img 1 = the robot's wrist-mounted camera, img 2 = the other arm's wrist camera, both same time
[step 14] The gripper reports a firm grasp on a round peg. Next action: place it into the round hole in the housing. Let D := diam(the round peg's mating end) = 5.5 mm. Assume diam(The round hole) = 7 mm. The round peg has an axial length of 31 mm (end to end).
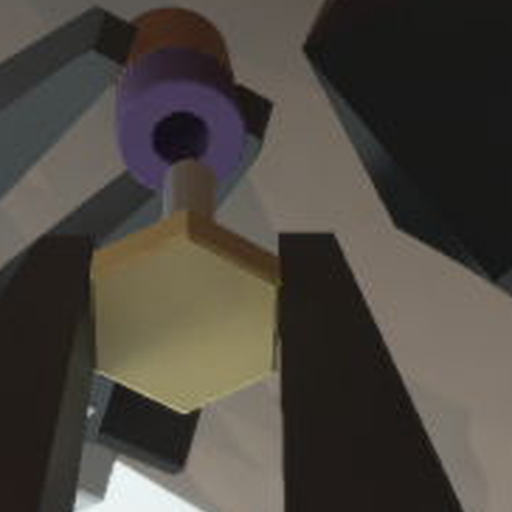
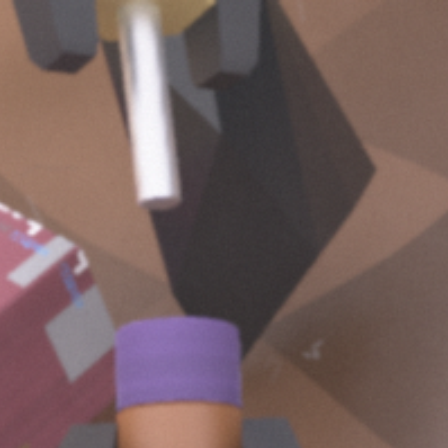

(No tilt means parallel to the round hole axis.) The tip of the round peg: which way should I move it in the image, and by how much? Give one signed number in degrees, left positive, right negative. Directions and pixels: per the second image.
4°
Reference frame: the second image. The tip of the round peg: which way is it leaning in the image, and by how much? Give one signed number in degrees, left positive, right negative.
-4°
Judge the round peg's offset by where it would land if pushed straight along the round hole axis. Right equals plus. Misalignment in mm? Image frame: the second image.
-1.7 mm
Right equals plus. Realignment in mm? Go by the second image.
1.7 mm
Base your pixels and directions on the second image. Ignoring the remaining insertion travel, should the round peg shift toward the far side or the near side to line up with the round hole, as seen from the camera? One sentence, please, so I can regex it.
It should shift toward the near side.
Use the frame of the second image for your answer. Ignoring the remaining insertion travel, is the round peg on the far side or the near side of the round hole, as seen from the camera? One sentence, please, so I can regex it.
It is on the far side.
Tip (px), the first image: (190, 180)
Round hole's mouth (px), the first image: (182, 139)
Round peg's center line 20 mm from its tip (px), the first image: (187, 270)
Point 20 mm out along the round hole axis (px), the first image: (194, 217)
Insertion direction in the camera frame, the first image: [-0.16, -0.54, 0.83]
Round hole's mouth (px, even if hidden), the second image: (176, 330)
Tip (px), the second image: (159, 204)
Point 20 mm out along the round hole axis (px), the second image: (171, 175)
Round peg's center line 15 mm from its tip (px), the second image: (146, 90)
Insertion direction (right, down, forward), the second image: [0.04, 1.00, -0.07]
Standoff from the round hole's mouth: 17.2 mm
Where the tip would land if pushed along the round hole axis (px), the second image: (164, 335)
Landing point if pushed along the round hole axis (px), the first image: (180, 115)
